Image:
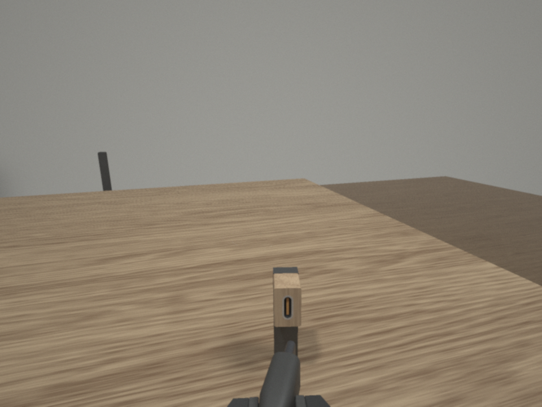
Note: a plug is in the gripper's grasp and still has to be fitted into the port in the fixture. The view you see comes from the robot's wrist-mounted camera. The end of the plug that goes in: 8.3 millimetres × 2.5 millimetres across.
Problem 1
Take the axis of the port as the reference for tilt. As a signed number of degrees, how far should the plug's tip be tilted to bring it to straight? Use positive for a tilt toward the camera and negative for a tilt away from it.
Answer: +3.5°
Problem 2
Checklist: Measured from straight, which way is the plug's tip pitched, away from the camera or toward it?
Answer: The tip is pitched 3.5° away from the camera.
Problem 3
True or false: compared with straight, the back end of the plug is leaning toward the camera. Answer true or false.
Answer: true
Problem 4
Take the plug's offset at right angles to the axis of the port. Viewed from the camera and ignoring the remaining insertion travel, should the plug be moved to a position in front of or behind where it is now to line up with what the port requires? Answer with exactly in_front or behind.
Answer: behind
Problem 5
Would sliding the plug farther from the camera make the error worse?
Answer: No
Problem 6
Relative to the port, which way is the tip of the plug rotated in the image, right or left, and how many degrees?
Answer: Right, 14.2 degrees
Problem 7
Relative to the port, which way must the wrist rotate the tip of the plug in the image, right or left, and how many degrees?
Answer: Left, 14.2 degrees
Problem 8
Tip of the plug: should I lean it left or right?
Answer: Left.
